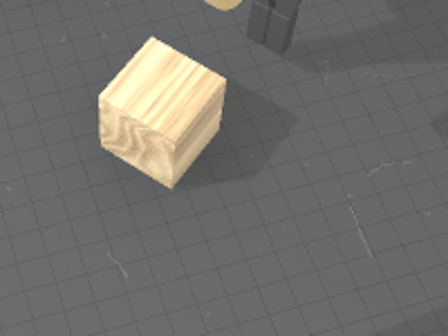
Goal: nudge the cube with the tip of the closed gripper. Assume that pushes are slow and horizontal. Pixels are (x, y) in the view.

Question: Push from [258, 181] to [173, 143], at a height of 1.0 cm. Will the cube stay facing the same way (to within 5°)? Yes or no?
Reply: No

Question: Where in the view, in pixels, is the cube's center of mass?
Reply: [161, 113]
